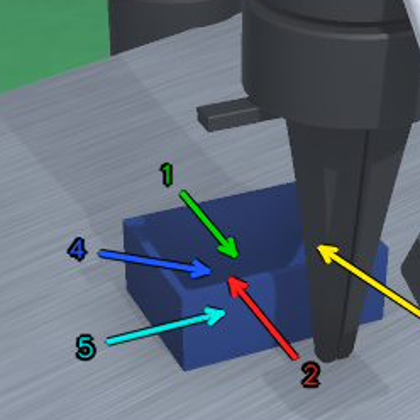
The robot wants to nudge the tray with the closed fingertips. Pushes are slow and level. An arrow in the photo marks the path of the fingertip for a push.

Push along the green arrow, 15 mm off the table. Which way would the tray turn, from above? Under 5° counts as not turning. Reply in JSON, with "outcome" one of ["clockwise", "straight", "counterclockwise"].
{"outcome": "straight"}
